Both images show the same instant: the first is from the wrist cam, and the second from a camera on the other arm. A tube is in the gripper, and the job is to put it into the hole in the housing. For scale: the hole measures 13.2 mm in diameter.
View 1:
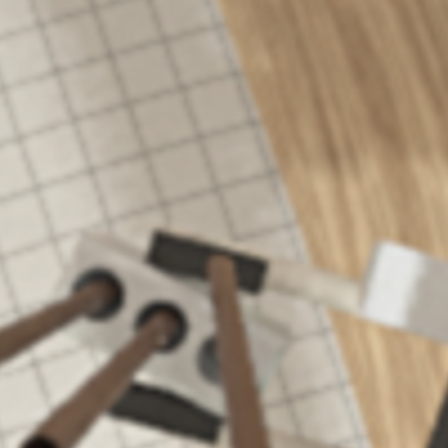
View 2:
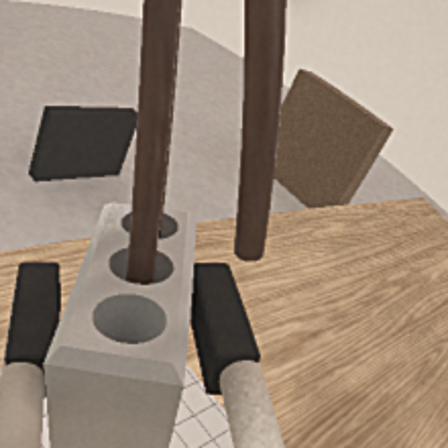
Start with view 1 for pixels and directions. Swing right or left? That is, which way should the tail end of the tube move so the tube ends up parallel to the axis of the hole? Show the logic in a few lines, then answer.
Tip at (219, 266)
50 mm back along its center line: (231, 332)
If it were straight, that would be at (204, 282)
The difference has a component of 27.1 px right
At about 5.69 px/mm, that's 27.1 / 5.69 = 4.8 mm
Its tail end leans asin(4.8 / 50) = 6° that way, so its tip points left
Answer: Left
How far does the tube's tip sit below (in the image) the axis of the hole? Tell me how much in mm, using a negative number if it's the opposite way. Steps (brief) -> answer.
Tip at (219, 266), hole at (224, 360)
Gap along the axis ≈ 10.2 mm
Pushed straight in, it lands at (221, 264)
Its miss has a component of 95.9 px toward the top of the picture
Scale that way ≈ 4.27 px/mm
Offset = 95.9 / 4.27 = 22.5 mm
Answer: -22.5
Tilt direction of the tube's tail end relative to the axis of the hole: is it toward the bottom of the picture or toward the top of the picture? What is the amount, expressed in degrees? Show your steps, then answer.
Tip at (219, 266)
50 mm back along its center line: (231, 332)
If it were straight, that would be at (204, 282)
The difference has a component of 50.4 px toward the bottom of the picture
At about 5.57 px/mm, that's 50.4 / 5.57 = 9.0 mm
Its tail end leans asin(9.0 / 50) = 10° that way, so its tip points toward the top of the picture
Answer: Down, 10°
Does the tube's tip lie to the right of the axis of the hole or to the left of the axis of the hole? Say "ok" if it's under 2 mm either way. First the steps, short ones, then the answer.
Tip at (219, 266), hole at (224, 360)
Gap along the axis ≈ 10.2 mm
Pushed straight in, it lands at (221, 264)
Its miss has a component of 2.9 px left
Scale that way ≈ 4.36 px/mm
Offset = 2.9 / 4.36 = 0.7 mm
Answer: ok
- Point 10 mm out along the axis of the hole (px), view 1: (221, 366)
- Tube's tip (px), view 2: (248, 251)
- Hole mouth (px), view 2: (129, 317)
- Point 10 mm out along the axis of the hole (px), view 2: (133, 271)
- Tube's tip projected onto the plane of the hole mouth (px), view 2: (238, 295)
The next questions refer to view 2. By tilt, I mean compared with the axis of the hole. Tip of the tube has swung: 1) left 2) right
2
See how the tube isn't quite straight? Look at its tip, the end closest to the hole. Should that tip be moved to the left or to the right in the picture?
Left
